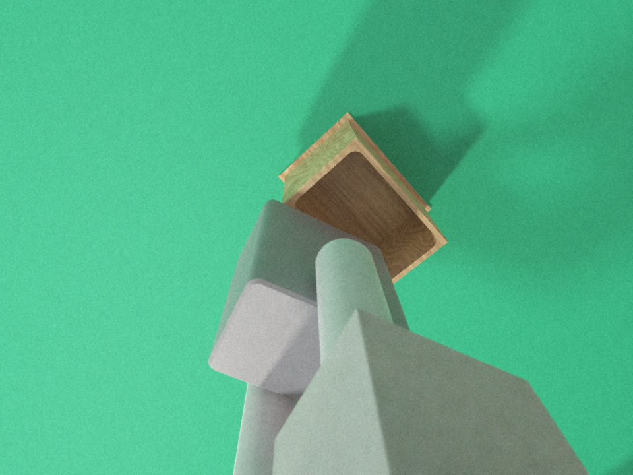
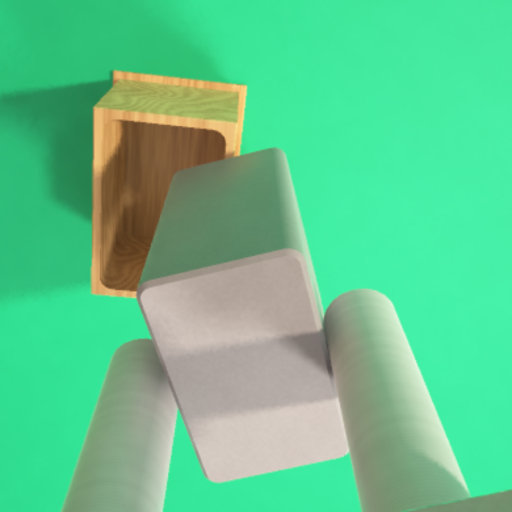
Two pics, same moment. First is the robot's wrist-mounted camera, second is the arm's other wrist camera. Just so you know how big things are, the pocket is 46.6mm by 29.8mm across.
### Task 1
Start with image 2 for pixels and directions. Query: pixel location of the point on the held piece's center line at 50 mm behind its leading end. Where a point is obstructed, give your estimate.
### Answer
(250, 353)
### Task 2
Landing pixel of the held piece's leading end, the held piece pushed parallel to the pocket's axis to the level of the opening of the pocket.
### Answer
(249, 239)
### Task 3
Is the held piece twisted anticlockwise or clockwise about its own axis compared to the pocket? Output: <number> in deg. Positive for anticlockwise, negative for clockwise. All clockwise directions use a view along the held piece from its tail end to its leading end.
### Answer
21
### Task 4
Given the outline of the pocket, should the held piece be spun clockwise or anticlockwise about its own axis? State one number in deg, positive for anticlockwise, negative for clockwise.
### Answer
-21
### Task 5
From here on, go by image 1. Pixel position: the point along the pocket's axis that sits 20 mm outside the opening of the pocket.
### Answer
(375, 247)
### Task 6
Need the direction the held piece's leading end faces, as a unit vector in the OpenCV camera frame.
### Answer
[-0.03, -0.40, 0.92]
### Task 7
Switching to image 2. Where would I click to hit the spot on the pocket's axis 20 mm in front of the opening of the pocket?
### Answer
(149, 248)
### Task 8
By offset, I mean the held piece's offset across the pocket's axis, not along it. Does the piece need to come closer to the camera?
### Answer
Yes.
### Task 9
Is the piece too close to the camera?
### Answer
No.
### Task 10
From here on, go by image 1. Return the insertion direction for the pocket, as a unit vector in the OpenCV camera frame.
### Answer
[-0.03, -0.40, 0.92]
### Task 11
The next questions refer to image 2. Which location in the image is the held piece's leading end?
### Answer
(249, 239)
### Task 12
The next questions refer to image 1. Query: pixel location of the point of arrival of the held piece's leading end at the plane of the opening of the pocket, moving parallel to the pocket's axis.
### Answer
(309, 256)
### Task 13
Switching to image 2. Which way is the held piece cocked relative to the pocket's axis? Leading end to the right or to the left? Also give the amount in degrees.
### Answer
0°
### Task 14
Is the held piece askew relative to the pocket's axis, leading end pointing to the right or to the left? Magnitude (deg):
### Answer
0°
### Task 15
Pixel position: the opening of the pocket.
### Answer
(160, 213)
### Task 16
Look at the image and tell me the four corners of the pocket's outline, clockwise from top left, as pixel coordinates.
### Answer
(102, 117), (227, 131), (211, 298), (99, 288)
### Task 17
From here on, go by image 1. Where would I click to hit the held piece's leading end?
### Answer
(309, 256)
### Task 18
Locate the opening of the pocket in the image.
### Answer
(367, 224)
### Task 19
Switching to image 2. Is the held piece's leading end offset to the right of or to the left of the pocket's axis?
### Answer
right
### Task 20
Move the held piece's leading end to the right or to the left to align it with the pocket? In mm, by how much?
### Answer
left, 23.4 mm
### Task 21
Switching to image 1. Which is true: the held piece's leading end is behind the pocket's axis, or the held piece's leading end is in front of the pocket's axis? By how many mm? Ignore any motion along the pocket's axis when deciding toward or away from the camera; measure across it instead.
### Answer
behind, 8.5 mm
